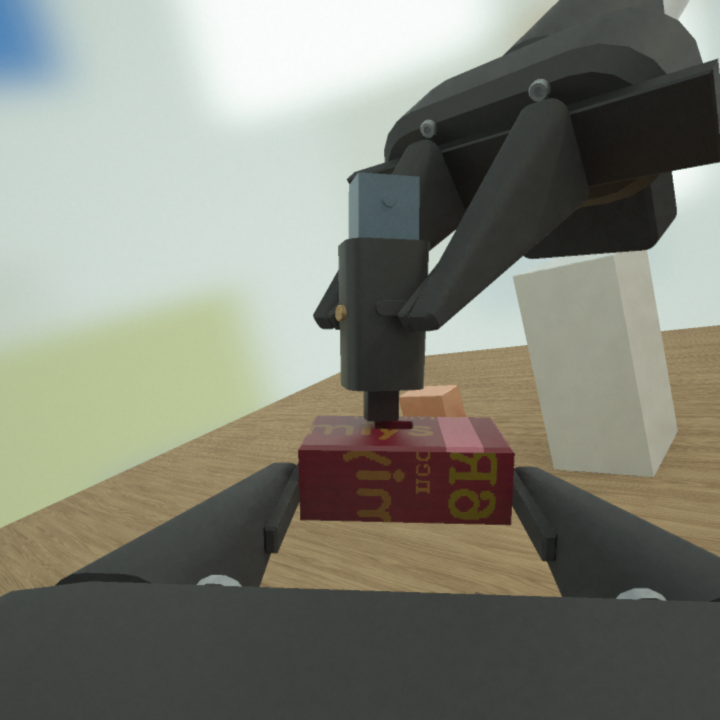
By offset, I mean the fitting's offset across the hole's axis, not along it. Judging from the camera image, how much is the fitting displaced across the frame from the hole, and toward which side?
2.8 mm toward the left
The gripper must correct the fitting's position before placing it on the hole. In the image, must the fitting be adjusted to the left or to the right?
To the right
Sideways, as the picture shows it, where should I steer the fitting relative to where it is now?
Further right
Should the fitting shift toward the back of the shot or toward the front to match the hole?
Toward the front
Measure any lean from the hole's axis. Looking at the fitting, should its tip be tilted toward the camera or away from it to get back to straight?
away
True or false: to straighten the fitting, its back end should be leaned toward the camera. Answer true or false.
true
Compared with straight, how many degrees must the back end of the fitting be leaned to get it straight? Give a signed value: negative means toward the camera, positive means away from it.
-6°
